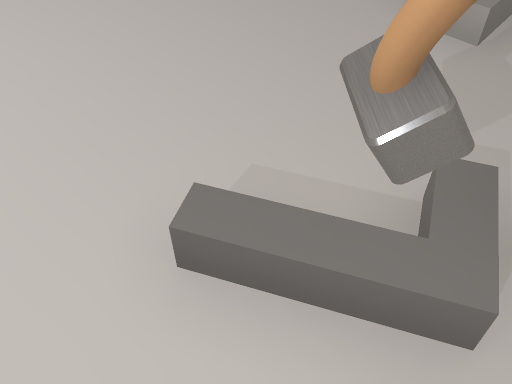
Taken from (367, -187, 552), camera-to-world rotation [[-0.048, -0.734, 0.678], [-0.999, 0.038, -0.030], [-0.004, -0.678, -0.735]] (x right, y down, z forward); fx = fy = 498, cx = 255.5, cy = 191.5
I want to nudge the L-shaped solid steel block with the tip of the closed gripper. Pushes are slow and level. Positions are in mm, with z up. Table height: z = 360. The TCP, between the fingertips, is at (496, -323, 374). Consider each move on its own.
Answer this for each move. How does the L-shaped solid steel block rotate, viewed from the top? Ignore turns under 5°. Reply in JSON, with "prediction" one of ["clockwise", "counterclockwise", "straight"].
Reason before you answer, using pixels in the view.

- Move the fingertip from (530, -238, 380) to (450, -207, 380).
Center of mass: (365, 249)
Path: (347, 183) to (301, 343)
Looking along the push, its line passes 15 mm right of the center of mass.
Pushing on the right turns it counterclockwise.
Answer: {"prediction": "counterclockwise"}

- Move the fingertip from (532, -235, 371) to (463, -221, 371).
Center of mass: (365, 249)
Path: (339, 192) to (332, 319)
Looking along the push, its line passes 12 mm right of the center of mass.
Pushing on the right turns it counterclockwise.
Answer: {"prediction": "counterclockwise"}
